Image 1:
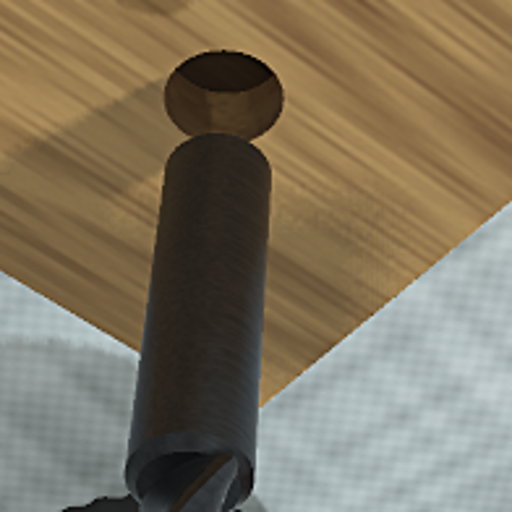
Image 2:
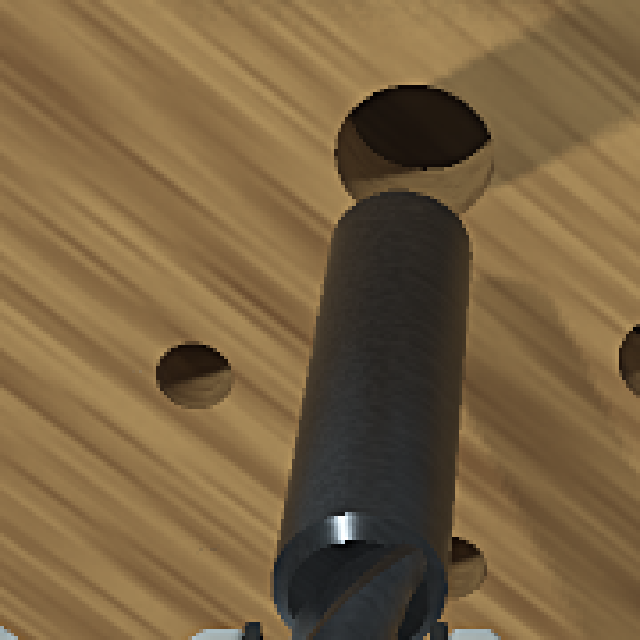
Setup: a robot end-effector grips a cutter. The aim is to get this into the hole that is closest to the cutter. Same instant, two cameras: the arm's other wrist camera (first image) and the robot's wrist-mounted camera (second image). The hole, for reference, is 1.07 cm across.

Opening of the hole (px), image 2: (414,156)
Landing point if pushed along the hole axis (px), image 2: (415,164)
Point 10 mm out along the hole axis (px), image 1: (219,173)
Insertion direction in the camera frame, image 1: [-0.02, -0.51, 0.86]
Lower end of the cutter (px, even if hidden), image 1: (218,168)
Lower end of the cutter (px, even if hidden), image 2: (401,245)
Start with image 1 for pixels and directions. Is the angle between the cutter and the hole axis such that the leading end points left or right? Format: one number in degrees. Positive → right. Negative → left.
1
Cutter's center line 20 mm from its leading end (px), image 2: (377,441)
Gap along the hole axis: 0.0100 m
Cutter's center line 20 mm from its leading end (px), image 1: (202,346)
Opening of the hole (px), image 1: (223,98)
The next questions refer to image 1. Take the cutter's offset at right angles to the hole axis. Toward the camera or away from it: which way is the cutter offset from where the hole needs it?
Toward
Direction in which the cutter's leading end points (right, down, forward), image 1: [0.00, -0.50, 0.86]
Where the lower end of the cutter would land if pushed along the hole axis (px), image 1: (223,92)
